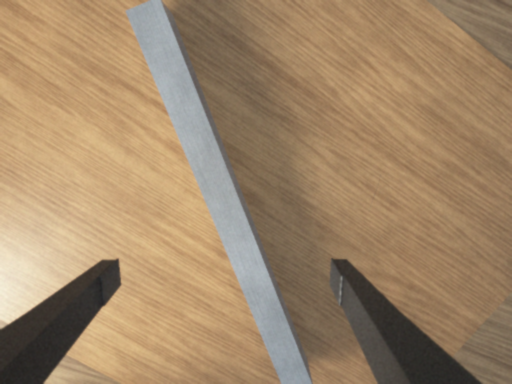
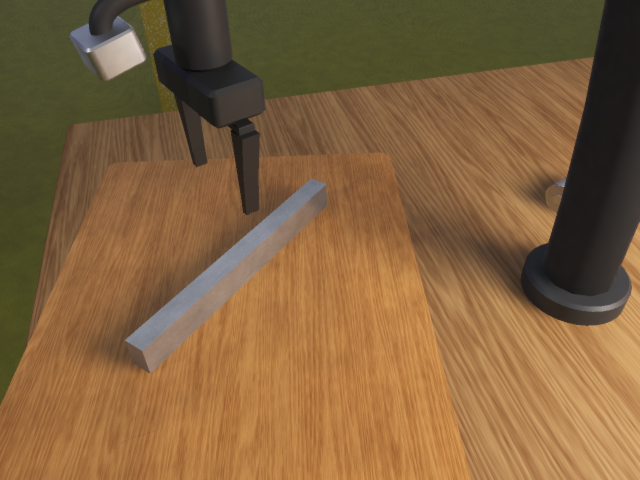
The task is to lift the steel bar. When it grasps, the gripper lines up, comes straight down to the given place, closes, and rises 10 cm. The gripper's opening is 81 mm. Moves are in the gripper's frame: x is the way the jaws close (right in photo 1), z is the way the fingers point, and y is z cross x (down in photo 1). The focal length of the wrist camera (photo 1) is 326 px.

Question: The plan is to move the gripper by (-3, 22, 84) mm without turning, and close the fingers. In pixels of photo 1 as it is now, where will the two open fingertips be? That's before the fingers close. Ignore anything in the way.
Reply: (169, 244) and (293, 244)

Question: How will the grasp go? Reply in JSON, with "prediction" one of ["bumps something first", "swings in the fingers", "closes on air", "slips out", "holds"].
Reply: {"prediction": "swings in the fingers"}
